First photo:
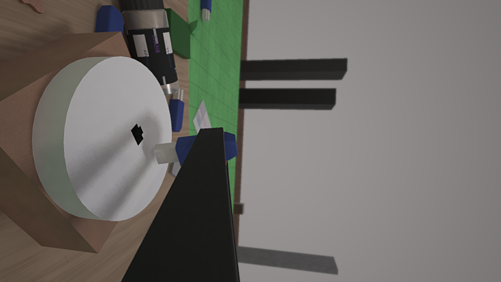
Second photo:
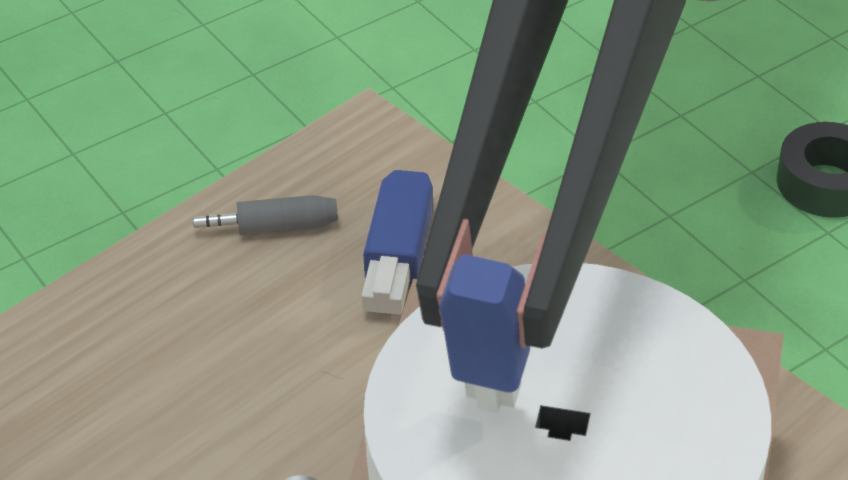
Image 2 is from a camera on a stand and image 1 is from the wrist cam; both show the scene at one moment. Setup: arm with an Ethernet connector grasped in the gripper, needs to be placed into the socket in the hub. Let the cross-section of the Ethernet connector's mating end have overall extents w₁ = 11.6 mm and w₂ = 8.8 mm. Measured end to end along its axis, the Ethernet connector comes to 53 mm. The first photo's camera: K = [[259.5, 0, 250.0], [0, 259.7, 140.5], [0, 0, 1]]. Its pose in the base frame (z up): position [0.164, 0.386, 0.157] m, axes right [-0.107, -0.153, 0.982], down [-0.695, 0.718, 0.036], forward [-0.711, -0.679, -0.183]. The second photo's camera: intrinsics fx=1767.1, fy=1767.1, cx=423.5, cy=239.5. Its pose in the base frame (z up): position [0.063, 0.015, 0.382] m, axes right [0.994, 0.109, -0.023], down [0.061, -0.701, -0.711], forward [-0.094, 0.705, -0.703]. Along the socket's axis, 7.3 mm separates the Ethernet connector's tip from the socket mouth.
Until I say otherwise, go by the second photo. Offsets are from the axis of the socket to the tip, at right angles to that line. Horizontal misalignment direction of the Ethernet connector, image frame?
left
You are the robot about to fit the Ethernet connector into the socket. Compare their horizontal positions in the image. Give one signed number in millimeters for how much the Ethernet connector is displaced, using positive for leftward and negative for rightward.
+16.4 mm
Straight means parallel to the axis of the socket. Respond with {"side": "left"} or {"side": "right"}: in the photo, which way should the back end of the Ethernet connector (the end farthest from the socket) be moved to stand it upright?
{"side": "right"}
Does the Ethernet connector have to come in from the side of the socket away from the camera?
Yes
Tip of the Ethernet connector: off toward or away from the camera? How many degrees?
Away, 14°
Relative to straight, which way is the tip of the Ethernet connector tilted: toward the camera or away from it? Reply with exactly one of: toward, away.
away
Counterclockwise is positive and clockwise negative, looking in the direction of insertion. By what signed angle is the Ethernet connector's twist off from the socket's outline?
-5°
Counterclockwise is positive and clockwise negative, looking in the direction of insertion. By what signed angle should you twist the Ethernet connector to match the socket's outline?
+5°
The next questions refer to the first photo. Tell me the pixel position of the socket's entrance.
[137, 134]
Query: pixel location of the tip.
[156, 154]
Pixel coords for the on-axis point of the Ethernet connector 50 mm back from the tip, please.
[231, 145]
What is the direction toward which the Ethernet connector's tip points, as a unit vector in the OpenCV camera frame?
[-0.99, 0.12, -0.02]
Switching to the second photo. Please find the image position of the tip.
[494, 390]
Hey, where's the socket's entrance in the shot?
[562, 420]
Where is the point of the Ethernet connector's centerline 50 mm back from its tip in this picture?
[481, 286]
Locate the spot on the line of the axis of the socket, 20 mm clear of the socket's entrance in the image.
[565, 364]
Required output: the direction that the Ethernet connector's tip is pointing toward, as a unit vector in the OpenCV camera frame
[0.09, 0.51, 0.85]
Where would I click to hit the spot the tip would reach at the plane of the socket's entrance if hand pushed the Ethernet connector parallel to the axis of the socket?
[494, 410]
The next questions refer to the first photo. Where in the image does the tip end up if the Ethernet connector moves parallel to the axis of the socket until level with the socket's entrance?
[146, 153]
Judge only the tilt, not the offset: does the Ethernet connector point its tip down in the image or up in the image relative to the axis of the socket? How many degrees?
down, 9°
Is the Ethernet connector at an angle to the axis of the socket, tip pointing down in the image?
yes
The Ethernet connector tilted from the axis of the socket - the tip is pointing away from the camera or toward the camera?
toward
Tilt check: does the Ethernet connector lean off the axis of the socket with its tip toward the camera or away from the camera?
toward
